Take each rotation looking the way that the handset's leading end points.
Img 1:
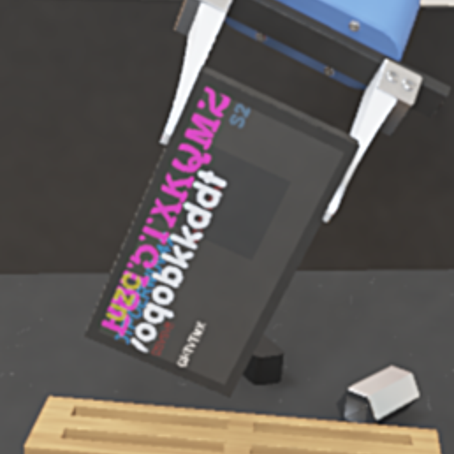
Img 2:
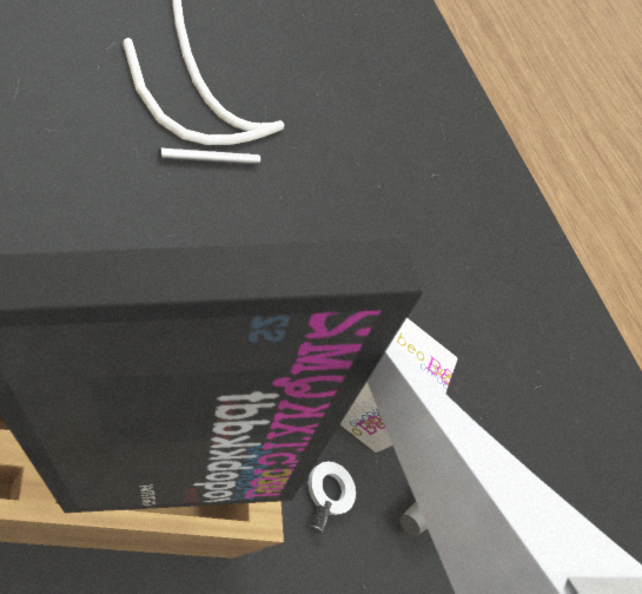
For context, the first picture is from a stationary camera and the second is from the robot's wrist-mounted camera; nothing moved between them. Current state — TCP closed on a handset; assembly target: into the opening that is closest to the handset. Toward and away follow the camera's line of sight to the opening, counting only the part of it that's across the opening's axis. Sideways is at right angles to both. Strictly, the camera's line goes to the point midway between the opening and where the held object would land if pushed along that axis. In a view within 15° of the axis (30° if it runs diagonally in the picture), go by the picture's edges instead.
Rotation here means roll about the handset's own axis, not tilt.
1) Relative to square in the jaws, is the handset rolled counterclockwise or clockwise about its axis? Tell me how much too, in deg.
counterclockwise, 3°
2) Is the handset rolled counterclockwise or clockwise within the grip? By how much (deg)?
counterclockwise, 3°
